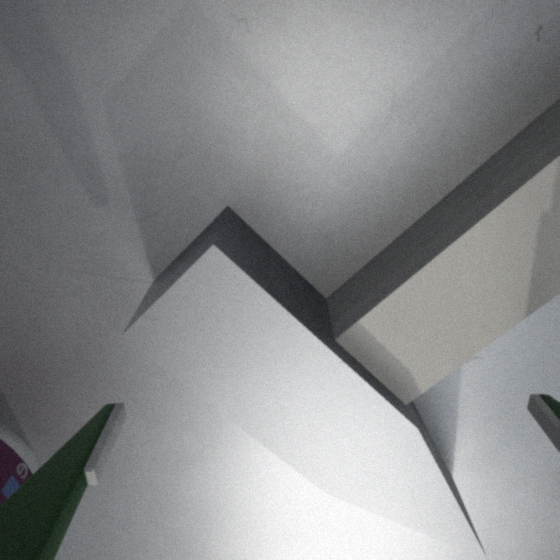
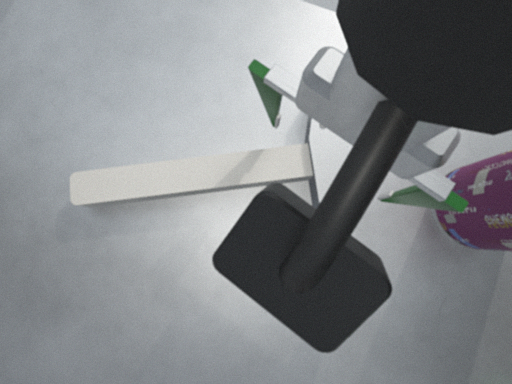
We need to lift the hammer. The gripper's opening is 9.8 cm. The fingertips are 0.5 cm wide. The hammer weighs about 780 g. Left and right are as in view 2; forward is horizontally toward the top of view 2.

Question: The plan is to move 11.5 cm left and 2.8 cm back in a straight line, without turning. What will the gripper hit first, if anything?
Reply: The hammer
